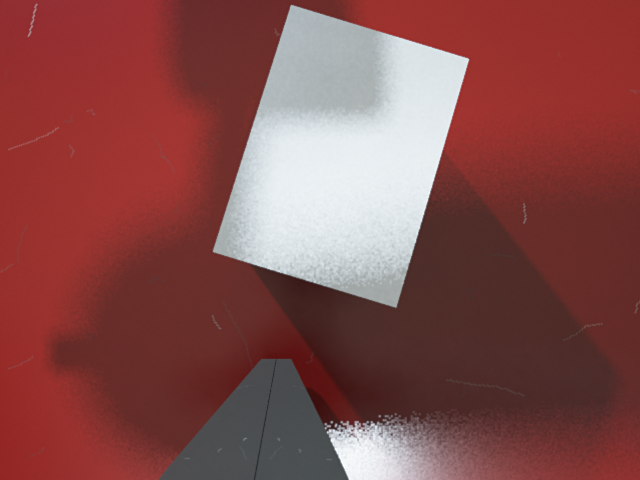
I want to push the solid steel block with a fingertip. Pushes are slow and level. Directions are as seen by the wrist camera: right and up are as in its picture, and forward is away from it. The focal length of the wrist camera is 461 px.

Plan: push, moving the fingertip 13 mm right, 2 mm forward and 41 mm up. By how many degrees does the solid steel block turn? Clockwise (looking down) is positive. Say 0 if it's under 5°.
0
